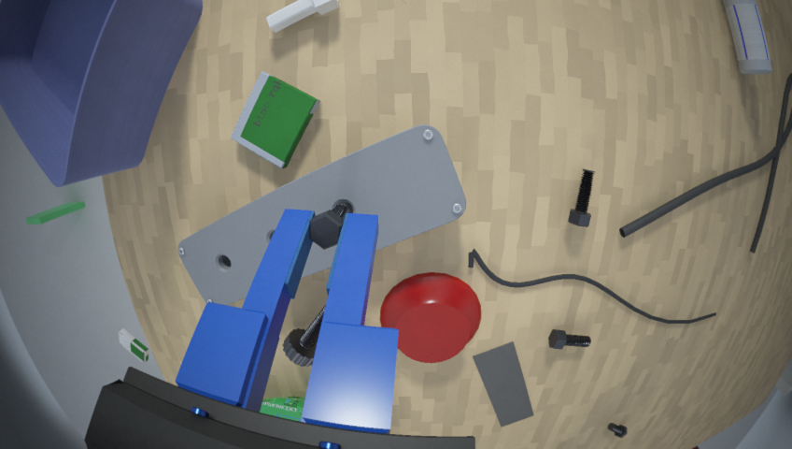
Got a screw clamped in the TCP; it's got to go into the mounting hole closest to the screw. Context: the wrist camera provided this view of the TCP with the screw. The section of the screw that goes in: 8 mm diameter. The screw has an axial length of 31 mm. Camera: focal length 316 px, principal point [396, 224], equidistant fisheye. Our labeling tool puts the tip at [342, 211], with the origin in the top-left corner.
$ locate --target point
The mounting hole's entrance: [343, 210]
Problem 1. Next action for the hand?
It's lined up and straight, so slide it straight in.
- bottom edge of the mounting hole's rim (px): [343, 220]
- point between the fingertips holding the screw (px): [331, 220]
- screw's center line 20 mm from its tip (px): [331, 224]
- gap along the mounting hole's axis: 0.2 cm
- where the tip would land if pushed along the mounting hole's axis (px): [343, 210]
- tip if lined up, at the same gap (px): [342, 212]
